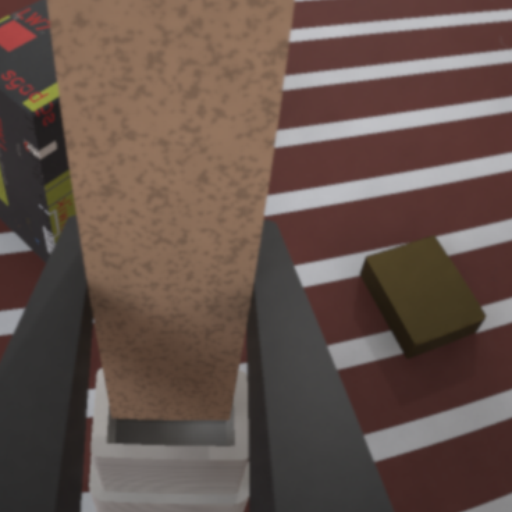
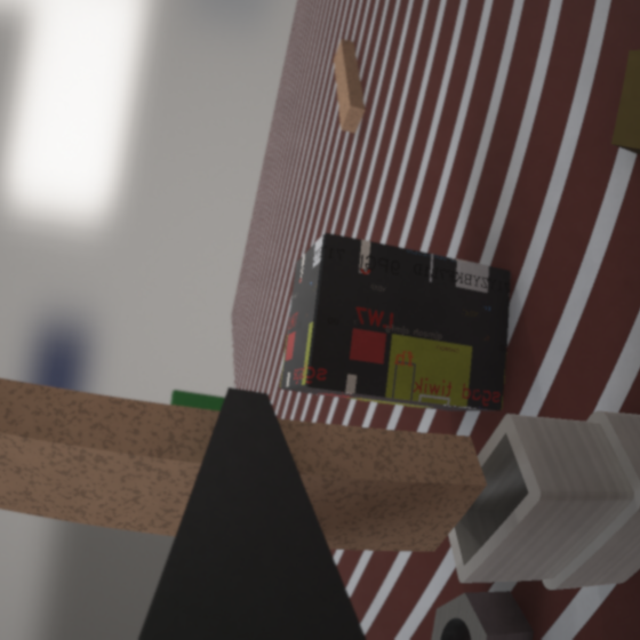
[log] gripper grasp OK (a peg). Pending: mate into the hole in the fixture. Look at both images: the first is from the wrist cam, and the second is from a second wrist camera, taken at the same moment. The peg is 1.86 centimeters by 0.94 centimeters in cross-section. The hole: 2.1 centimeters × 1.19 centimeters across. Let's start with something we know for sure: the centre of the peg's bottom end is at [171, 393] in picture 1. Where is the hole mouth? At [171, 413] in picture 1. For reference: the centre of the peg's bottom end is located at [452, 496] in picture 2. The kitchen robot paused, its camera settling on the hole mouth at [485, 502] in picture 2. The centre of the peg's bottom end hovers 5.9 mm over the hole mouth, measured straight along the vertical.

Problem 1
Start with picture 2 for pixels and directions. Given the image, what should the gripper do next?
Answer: It's lined up and straight, so guide it straight in.
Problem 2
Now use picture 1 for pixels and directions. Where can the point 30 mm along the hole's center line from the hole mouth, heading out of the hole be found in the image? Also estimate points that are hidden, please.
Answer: [173, 323]
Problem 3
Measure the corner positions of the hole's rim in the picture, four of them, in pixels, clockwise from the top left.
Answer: [110, 380], [233, 383], [235, 446], [106, 443]
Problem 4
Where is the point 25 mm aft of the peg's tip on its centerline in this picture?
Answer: [171, 316]
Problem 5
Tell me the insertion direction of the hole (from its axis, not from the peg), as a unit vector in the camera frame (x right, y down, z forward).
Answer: [-0.02, 0.74, 0.67]
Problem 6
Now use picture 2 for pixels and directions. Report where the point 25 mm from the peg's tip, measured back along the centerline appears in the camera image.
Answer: [300, 487]
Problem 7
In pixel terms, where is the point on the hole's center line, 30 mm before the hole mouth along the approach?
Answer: [307, 490]
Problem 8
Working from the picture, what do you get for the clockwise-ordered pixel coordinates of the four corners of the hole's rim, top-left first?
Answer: [506, 432], [528, 493], [463, 566], [449, 509]
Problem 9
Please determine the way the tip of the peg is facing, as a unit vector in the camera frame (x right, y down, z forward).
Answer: [0.98, 0.15, 0.11]
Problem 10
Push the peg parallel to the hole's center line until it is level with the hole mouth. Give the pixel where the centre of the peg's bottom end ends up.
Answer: [483, 497]
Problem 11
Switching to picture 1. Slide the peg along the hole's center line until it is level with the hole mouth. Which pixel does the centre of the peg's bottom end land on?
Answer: [170, 408]
